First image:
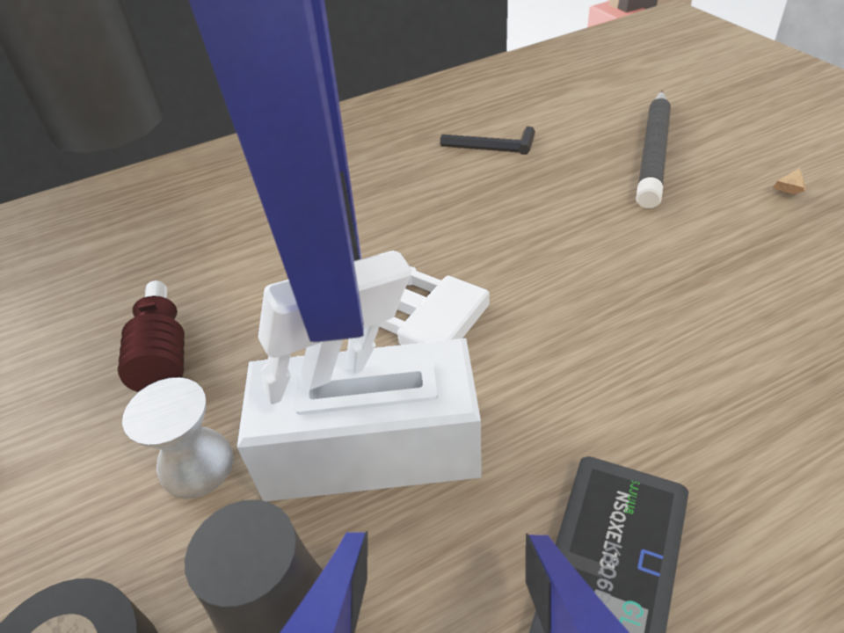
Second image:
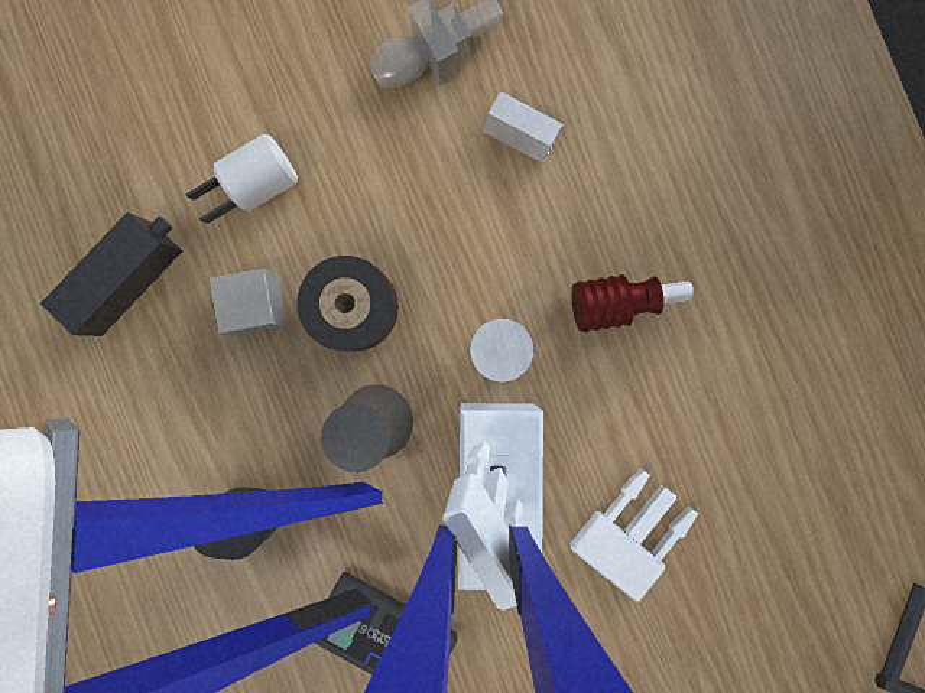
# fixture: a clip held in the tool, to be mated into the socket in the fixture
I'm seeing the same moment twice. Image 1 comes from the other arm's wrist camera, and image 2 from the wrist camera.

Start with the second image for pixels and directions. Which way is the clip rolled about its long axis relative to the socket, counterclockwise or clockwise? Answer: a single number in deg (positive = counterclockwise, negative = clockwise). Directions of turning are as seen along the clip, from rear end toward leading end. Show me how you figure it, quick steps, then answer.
Across its leading end, its midline runs from (490, 479) to (504, 474)
Matched to the socket, that would run from (490, 476) to (505, 477)
So it's rolled about 28° counterclockwise
=> 28
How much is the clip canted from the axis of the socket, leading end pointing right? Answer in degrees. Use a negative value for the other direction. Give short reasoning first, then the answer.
Leading end at (497, 476)
30 mm back along its center line: (489, 523)
If it were straight, that would be at (502, 497)
The difference has a component of 12.8 px left
At about 2.9 px/mm, that's 12.8 / 2.9 = 4.4 mm
Its rear end leans asin(4.4 / 30) = 8° that way, so its leading end points right
=> 8
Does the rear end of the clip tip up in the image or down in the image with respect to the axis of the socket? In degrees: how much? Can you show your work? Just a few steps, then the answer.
Leading end at (497, 476)
30 mm back along its center line: (489, 523)
If it were straight, that would be at (502, 497)
The difference has a component of 27.9 px down in the image
At about 2.9 px/mm, that's 27.9 / 2.9 = 9.6 mm
Its rear end leans asin(9.6 / 30) = 19° that way, so its leading end points up in the image
=> Down, 19°
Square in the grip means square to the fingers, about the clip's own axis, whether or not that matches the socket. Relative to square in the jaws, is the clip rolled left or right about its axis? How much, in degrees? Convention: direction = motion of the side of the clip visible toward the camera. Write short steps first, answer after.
Across its leading end, its midline runs from (490, 479) to (504, 474)
Square in the fingers, that would run from (490, 476) to (505, 477)
So it's rolled about 29° left
=> Left, 29°
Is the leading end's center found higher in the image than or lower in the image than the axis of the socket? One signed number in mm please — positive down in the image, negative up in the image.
-15.2
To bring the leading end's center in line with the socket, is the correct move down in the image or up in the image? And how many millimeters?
Down, 15.2 mm
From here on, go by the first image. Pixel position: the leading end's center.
(314, 379)
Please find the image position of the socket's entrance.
(365, 385)
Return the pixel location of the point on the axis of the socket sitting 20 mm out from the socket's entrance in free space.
(357, 342)
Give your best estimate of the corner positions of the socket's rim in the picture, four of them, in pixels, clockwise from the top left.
(309, 382), (421, 370), (423, 387), (308, 400)
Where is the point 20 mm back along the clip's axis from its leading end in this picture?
(324, 343)
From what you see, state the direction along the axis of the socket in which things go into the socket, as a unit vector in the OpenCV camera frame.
[0.07, 0.70, 0.71]
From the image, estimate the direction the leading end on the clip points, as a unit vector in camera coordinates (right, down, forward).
[-0.26, 0.59, 0.76]
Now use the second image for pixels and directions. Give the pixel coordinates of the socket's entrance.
(497, 510)
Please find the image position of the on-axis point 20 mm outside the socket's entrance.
(500, 525)
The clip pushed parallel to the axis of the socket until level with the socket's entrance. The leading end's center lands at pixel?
(496, 473)
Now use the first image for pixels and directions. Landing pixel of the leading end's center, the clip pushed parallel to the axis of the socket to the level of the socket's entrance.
(318, 391)
